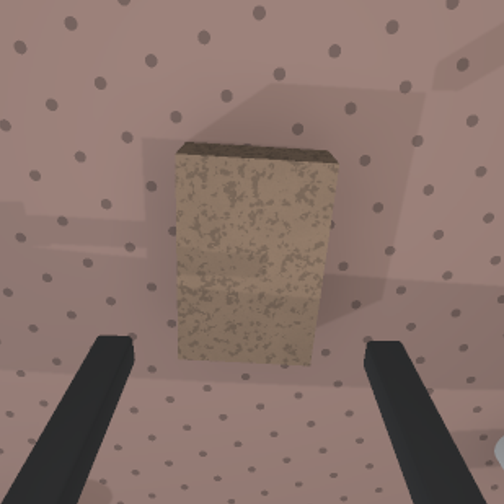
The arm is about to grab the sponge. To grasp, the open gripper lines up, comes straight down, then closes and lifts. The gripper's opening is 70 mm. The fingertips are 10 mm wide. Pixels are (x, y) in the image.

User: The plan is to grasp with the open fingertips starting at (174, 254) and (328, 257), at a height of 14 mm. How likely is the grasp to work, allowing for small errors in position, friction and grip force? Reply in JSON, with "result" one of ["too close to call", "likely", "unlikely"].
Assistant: {"result": "likely"}
